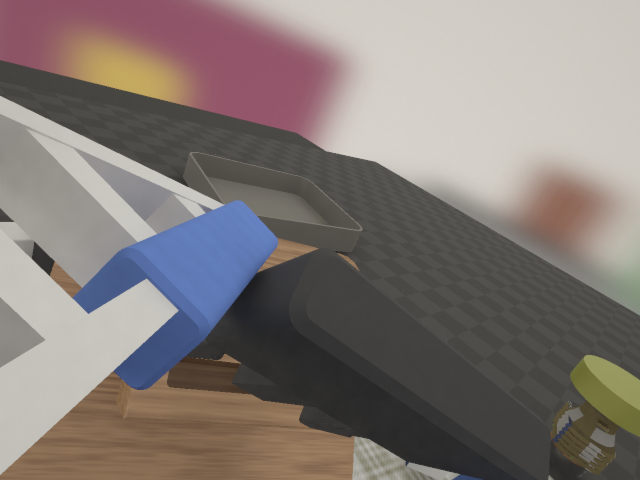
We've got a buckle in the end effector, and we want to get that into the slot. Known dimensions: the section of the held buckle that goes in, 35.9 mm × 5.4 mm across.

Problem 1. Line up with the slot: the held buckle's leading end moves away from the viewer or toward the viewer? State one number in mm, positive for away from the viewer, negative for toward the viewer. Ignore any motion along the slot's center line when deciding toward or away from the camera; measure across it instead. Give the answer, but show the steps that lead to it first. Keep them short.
Leading end at [252, 377], slot at [258, 380]
Gap along the axis ≈ 11.0 mm
Pushed straight in, it lands at [236, 377]
Its miss has a component of 22.5 px toward the viewer
Scale that way ≈ 4.65 px/mm
Offset = 22.5 / 4.65 = 4.8 mm
So: 4.8
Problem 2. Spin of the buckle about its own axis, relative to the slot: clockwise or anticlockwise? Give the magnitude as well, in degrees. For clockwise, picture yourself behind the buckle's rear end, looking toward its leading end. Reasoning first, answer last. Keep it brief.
Across its leading end, its midline runs from [245, 391] to [259, 363]
Matched to the slot, that would run from [250, 393] to [254, 362]
So it's rolled about 20° clockwise
So: clockwise, 20°
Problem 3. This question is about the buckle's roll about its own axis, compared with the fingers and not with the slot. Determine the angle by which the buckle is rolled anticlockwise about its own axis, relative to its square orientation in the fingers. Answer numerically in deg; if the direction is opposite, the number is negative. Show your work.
Across its leading end, its midline runs from [245, 391] to [259, 363]
Square in the fingers, that would run from [243, 389] to [261, 366]
So it's rolled about 16° anticlockwise
So: 16
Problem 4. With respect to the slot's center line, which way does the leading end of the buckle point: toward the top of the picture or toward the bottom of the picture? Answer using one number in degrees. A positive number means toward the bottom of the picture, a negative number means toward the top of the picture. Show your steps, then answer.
Leading end at [252, 377]
30 mm back along its center line: [363, 381]
If it were straight, that would be at [329, 377]
The difference has a component of 3.8 px toward the bottom of the picture
At about 8.59 px/mm, that's 3.8 / 8.59 = 0.4 mm
Its rear end leans asin(0.4 / 30) = 1° that way, so its leading end points toward the top of the picture
So: -1
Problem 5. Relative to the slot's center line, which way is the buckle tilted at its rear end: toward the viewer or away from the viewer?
away
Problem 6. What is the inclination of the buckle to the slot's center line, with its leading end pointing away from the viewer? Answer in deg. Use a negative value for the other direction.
-10
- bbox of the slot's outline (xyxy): [165, 355, 335, 401]
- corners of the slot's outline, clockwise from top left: [172, 355], [335, 374], [333, 401], [165, 387]
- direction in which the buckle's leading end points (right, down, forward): [-0.59, 0.25, 0.77]
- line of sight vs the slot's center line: 18°
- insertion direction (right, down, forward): [-0.45, 0.29, 0.85]
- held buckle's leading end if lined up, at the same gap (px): [277, 380]
